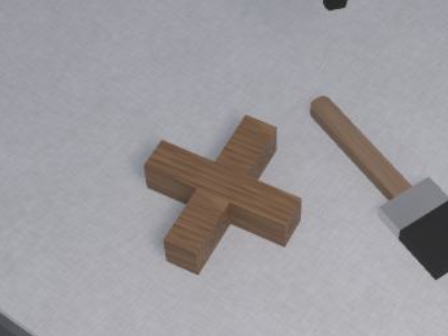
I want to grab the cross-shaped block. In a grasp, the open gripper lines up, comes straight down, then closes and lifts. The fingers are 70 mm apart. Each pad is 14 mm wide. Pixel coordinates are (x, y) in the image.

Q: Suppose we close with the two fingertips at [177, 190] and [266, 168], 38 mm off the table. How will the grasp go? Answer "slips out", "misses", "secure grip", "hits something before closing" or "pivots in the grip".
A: misses
